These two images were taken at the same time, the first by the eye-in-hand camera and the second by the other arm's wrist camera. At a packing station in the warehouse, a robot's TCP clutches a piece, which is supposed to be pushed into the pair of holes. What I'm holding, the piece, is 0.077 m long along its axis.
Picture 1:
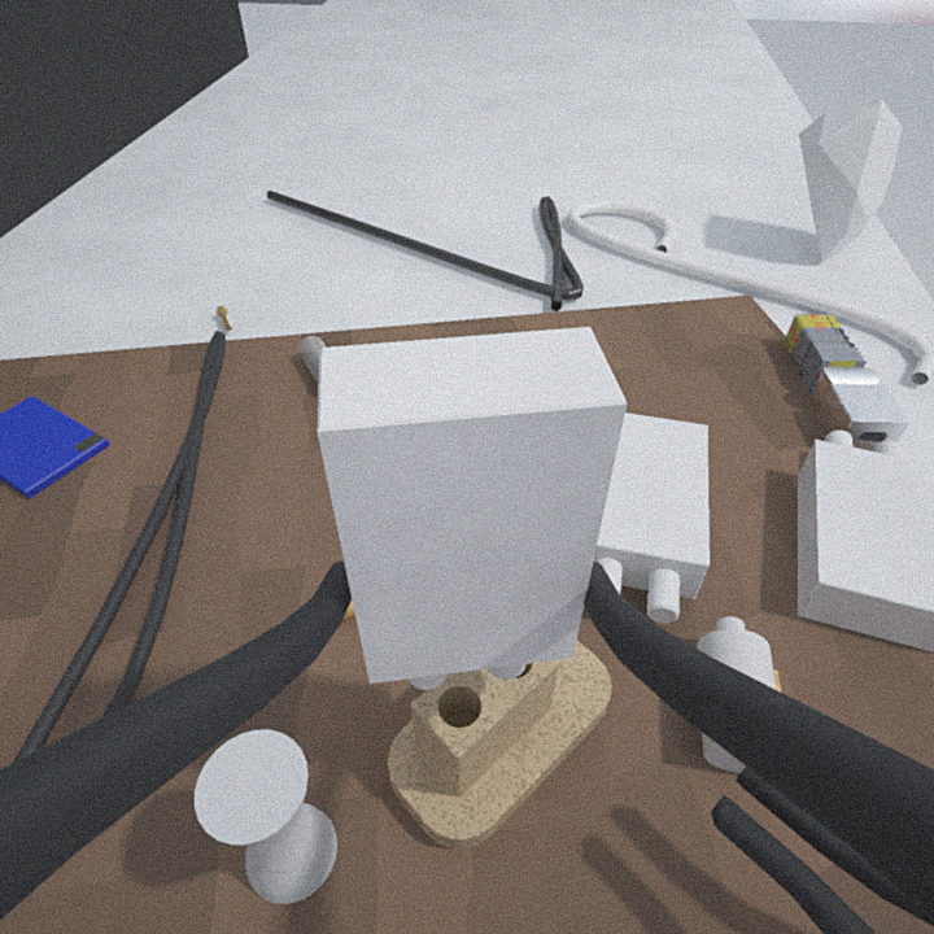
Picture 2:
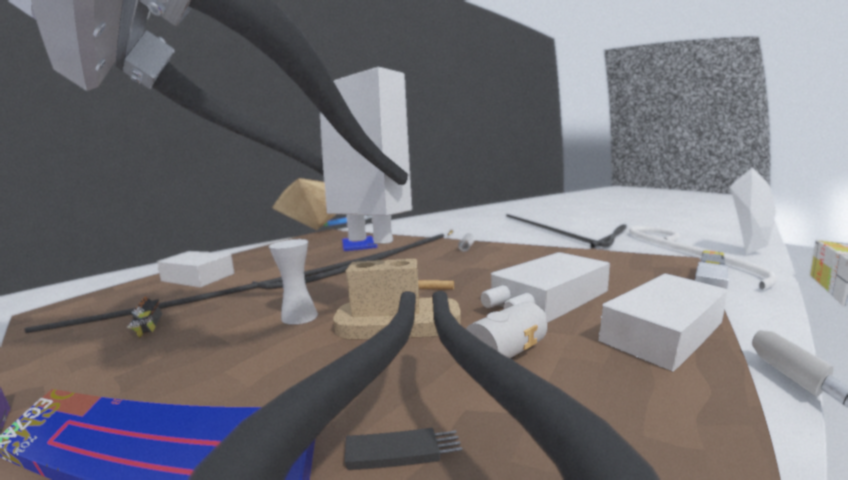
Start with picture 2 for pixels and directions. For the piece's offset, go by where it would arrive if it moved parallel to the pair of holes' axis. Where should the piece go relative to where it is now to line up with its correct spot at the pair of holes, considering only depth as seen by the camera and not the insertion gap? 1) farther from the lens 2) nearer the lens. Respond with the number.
2
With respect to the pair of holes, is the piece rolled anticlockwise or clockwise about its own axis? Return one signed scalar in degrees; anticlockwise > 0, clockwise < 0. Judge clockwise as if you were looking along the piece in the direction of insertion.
-35
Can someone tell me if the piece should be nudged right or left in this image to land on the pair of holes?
It should be nudged right.
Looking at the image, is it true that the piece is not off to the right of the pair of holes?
Yes
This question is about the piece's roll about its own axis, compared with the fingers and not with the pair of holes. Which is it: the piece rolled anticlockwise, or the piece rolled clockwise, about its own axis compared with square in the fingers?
Anticlockwise
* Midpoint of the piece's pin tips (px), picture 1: [466, 667]
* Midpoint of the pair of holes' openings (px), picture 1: [486, 682]
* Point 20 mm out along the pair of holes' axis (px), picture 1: [488, 635]
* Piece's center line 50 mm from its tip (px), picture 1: [466, 510]
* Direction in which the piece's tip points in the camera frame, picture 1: [0.00, 0.71, 0.70]
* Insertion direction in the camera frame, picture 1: [0.00, 0.71, 0.70]
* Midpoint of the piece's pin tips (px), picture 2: [370, 241]
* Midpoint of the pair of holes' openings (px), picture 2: [382, 264]
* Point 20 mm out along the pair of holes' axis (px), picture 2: [379, 223]
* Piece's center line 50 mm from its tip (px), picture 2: [362, 135]
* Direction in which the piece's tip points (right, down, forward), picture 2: [0.05, 0.98, 0.20]
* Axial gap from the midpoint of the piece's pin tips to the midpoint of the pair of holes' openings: 11.5 mm
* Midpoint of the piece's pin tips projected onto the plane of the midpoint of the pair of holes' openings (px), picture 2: [372, 264]
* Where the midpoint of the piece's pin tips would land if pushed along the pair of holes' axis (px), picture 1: [466, 692]
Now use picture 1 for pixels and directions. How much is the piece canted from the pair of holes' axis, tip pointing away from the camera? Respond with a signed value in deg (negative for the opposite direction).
0
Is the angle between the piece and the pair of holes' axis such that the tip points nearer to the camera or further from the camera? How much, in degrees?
0°
